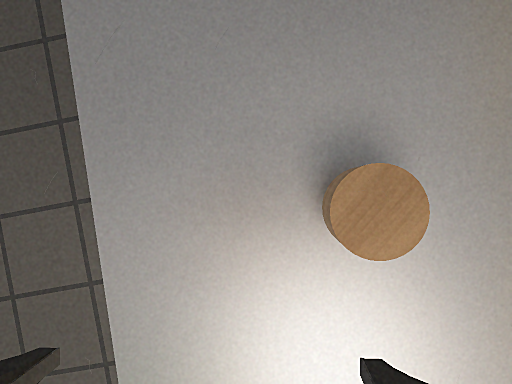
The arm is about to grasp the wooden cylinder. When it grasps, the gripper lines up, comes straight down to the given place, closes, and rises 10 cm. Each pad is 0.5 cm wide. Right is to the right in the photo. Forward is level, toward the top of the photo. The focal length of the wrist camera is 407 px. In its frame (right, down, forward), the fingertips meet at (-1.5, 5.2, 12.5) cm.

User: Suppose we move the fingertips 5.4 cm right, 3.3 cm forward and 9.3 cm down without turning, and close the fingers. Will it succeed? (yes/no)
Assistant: yes
